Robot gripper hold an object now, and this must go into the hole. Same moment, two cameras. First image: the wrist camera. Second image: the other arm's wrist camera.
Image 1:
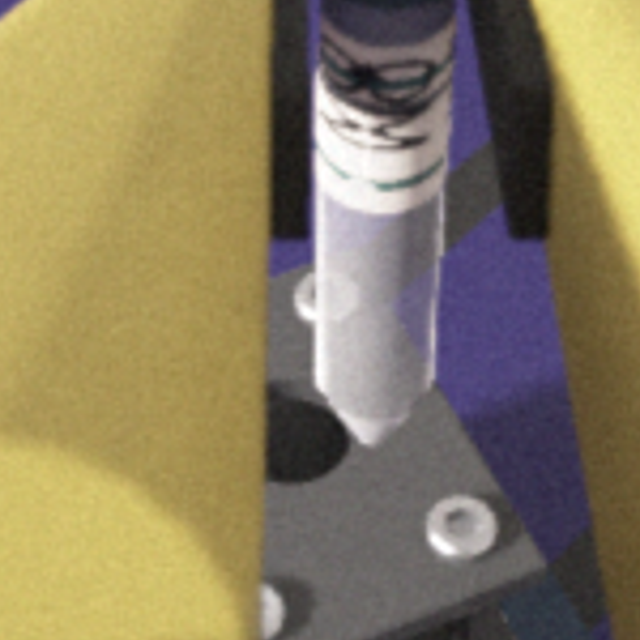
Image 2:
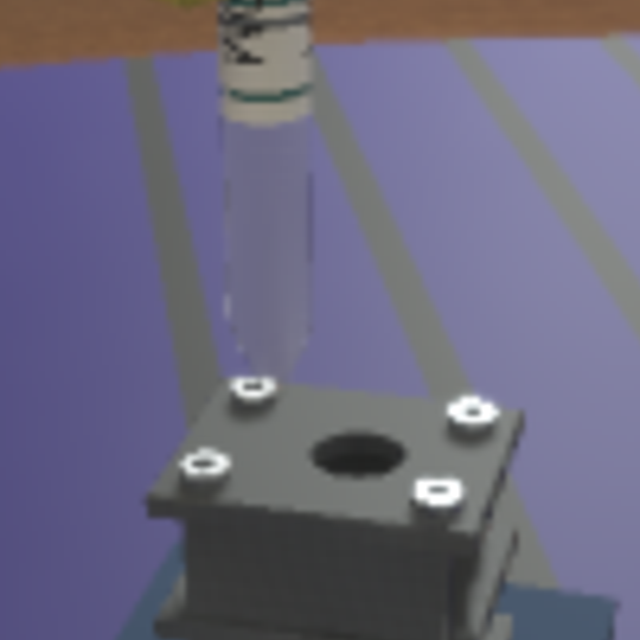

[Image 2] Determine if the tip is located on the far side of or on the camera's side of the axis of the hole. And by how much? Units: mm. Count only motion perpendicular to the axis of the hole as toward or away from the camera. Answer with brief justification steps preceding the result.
Image 2: tip at (273, 391), hole at (358, 454)
Image 1: tip at (372, 433), hole at (289, 430)
Let g be the gap along the axis, d the offset away from image 2's camera, and s the offset to the right in image 2
s ≈ -9.7 mm
In image 2 it looks 7.3 mm out along the axis: 0.87 g + 0.49 d + 0.01 s = 7.3
In image 1 it looks -0.3 mm out along the axis: 0.58 g - 0.52 d + 0.63 s = -0.3
Solving: g = 9.1 mm, d = -1.0 mm
Answer: 1.0 mm to the camera's side
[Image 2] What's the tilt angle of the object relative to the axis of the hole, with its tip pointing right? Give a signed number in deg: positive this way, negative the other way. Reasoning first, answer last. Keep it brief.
Tip at (273, 391)
30 mm back along its center line: (266, 146)
If it were straight, that would be at (266, 146)
The difference has a component of 0.0 px left
At about 9.39 px/mm, that's 0.0 / 9.39 = 0.0 mm
Its back end leans asin(0.0 / 30) = 0° that way
Answer: 0
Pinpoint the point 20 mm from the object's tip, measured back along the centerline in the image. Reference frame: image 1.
(377, 284)
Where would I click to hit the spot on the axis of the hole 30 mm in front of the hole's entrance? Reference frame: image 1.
(288, 211)
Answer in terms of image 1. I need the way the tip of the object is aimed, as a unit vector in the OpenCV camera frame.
[0.00, 0.73, 0.69]
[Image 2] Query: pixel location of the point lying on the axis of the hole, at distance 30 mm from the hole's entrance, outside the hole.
(357, 218)
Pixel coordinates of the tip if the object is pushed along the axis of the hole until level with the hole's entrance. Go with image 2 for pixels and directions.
(275, 460)
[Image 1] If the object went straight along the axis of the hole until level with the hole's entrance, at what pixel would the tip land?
(370, 495)
